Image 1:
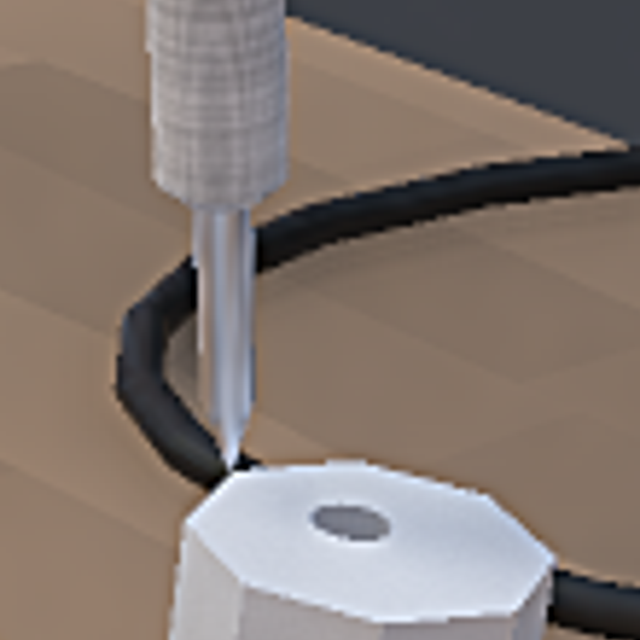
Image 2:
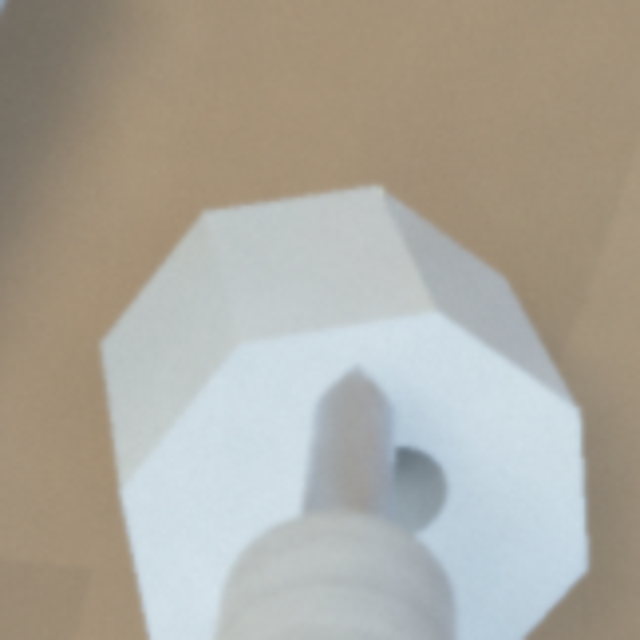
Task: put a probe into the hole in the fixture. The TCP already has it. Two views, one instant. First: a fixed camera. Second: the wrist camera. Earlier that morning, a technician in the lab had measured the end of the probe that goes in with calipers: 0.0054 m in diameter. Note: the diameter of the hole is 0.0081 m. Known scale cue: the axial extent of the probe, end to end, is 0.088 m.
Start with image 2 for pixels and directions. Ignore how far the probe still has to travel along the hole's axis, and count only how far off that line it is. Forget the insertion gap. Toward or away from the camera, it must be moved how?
Away from the camera
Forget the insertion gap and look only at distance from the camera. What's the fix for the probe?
Move it away from the camera.
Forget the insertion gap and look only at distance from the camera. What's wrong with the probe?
Too close to the camera.
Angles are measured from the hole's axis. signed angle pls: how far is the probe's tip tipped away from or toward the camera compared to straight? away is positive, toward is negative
+7°
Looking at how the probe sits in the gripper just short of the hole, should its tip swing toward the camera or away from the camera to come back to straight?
Its tip should swing 7° toward the camera.
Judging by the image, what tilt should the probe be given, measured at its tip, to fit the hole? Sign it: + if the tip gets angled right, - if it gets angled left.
-10°
